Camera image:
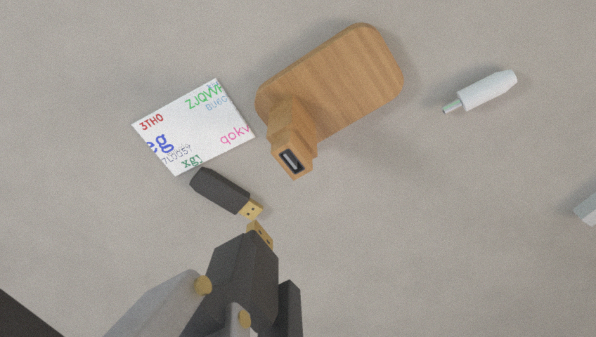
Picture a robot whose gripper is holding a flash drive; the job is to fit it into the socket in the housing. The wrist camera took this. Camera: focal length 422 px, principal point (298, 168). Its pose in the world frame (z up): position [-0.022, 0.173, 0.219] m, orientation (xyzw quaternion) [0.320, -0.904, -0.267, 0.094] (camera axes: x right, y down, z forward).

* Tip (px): (260, 232)
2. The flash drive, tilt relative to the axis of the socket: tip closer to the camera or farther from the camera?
Farther
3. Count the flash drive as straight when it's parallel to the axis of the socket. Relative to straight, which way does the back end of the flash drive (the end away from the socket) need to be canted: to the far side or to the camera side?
Far side
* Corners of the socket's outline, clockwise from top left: (279, 154), (288, 149), (304, 168), (295, 173)
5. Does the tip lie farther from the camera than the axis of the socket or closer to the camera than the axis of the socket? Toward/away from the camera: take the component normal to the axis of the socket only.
Farther
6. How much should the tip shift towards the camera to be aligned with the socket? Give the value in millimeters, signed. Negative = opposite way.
11.9
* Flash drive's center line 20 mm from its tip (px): (257, 261)
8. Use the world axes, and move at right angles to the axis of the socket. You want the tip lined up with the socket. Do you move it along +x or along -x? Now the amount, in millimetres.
2.7 mm -x
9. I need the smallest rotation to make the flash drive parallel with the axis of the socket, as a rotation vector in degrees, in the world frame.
[-10, -5, 0]
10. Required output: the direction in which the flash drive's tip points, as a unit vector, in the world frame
[-0.09, 0.17, -0.98]
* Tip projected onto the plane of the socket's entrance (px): (265, 181)
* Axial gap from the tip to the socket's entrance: 35.8 mm
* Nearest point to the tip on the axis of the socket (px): (290, 211)
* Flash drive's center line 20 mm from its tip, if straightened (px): (255, 269)
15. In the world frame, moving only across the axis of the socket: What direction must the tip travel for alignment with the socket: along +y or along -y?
-y
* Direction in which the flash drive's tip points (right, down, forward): [-0.04, -0.37, 0.93]
